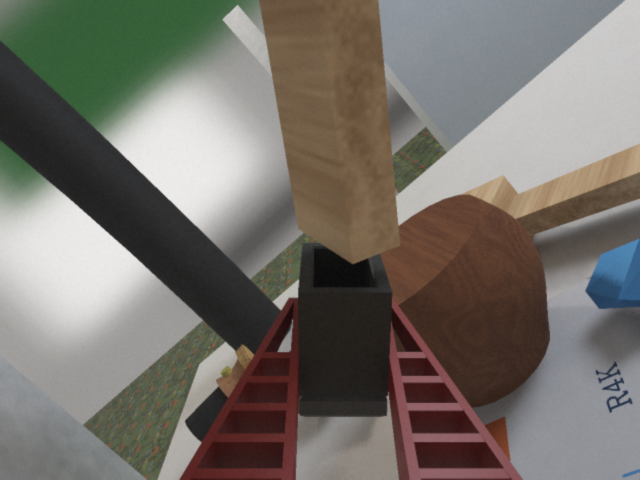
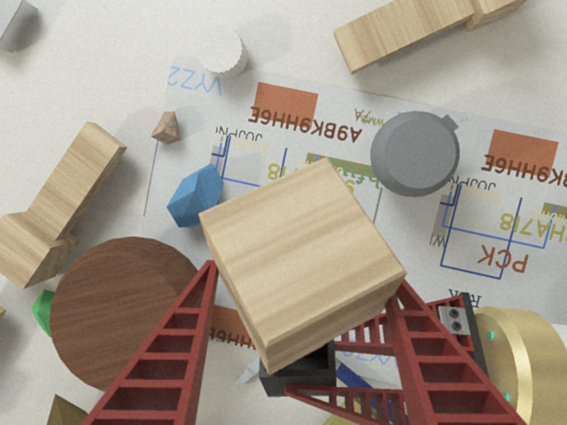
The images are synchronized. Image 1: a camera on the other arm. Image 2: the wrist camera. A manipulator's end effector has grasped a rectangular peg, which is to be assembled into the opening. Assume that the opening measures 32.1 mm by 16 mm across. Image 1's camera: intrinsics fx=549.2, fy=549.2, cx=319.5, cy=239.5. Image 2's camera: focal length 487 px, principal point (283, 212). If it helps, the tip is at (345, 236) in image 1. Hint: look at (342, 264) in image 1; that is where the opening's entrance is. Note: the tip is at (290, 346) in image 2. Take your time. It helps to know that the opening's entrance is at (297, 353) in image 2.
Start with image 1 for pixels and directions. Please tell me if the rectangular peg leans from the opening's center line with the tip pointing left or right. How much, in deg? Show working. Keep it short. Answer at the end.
Tip at (345, 236)
50 mm back along its center line: (321, 52)
If it were straight, that would be at (348, 49)
The difference has a component of 26.8 px left
At about 4.0 px/mm, that's 26.8 / 4.0 = 6.7 mm
Its rear end leans asin(6.7 / 50) = 8° that way, so its tip points right
Answer: 8 degrees right
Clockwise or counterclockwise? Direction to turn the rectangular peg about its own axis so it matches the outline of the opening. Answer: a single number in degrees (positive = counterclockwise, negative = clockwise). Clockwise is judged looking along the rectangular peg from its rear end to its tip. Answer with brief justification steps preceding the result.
Across its tip, its midline runs from (323, 245) to (367, 228)
Matched to the opening, that would run from (319, 240) to (372, 233)
So it's rolled about 28° counterclockwise
Answer: -28
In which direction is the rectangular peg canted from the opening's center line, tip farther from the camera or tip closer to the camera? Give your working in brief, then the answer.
If it were straight, the rectangular peg would be seen about 73° from end-on
It's seen about 66° from end-on
Its rear end leans 73 - 66 = 7° closer to the camera, so its tip points farther from the camera
Answer: Farther
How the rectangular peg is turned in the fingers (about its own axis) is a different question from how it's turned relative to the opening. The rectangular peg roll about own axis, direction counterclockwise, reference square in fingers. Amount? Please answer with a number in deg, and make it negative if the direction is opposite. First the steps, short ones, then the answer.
Across its tip, its midline runs from (323, 245) to (367, 228)
Square in the fingers, that would run from (319, 240) to (372, 233)
So it's rolled about 28° counterclockwise
Answer: 28
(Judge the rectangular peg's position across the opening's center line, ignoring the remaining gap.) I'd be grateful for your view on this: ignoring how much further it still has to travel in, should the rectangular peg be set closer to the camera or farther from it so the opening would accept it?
closer
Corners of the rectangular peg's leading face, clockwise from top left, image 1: (298, 229), (340, 214), (400, 245), (352, 264)
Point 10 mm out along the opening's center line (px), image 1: (342, 230)
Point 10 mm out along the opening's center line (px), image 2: (295, 346)
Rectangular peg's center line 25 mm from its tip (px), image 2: (291, 334)
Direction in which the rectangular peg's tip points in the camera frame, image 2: [-0.01, 0.47, 0.88]
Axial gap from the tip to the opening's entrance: 7.3 mm
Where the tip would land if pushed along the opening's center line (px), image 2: (291, 351)
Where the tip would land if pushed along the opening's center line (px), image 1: (345, 261)
